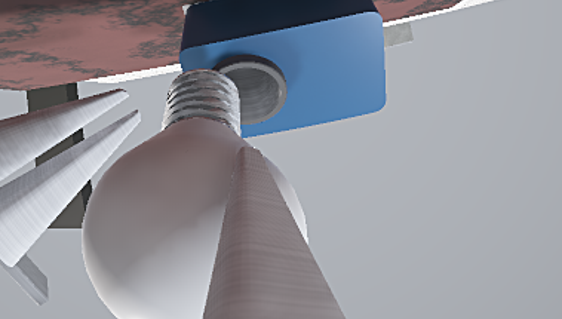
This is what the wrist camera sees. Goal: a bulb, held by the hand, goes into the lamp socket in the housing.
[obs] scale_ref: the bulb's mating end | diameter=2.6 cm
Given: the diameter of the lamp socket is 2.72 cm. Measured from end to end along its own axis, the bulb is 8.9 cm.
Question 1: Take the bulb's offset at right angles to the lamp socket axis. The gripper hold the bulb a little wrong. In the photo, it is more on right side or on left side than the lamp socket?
Left side
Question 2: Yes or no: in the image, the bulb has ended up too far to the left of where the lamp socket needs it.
Yes
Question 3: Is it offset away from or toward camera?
Toward
